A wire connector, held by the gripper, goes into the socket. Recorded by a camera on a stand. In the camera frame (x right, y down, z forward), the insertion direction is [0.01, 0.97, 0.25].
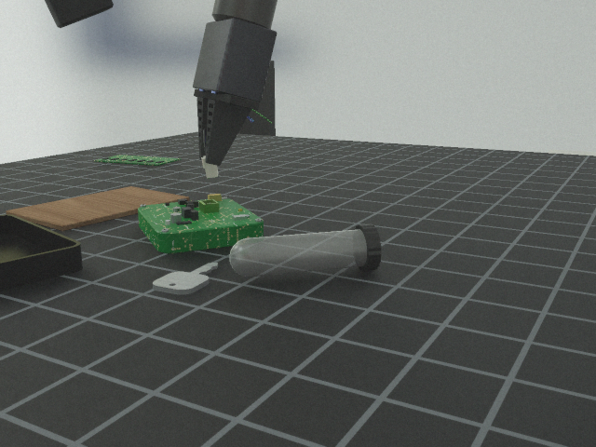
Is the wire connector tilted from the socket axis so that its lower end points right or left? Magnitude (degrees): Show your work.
Lower end at [212, 176]
10 mm back along its center line: [210, 163]
If it were straight, that would be at [212, 163]
The difference has a component of 1.9 px left
At about 1.31 px/mm, that's 1.9 / 1.31 = 1.5 mm
Its upper end leans asin(1.5 / 10) = 9° that way, so its lower end points right
Answer: Right, 9 degrees
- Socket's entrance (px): [208, 201]
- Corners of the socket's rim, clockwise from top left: [201, 200], [212, 199], [216, 202], [205, 203]
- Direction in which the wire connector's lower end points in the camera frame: [0.15, 0.94, 0.30]
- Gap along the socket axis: 20.4 mm
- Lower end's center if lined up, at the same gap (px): [207, 176]
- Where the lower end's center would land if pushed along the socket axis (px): [213, 201]
